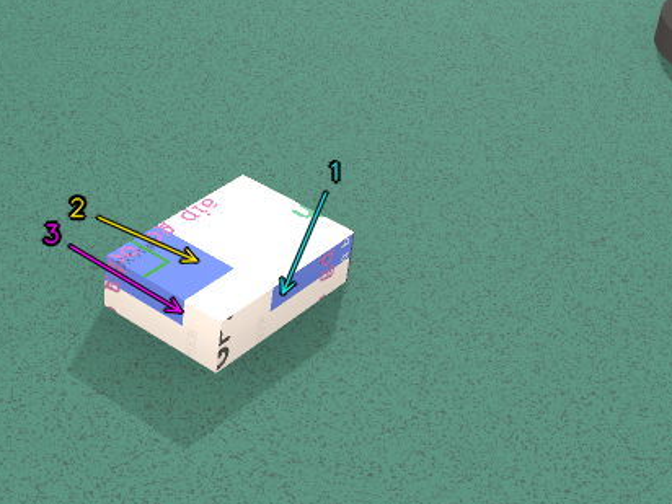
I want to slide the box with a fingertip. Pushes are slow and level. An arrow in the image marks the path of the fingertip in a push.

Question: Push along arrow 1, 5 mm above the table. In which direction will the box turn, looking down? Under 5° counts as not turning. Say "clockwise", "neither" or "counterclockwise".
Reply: clockwise
